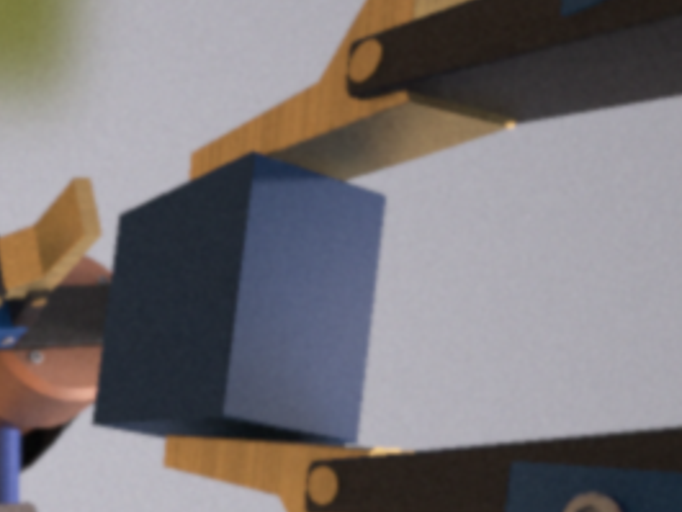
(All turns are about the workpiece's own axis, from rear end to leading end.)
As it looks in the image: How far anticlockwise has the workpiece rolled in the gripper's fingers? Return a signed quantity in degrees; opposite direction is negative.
-5
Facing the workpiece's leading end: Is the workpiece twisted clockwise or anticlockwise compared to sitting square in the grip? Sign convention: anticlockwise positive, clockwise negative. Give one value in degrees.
5
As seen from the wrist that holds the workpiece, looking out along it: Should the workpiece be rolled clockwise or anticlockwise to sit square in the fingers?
anticlockwise
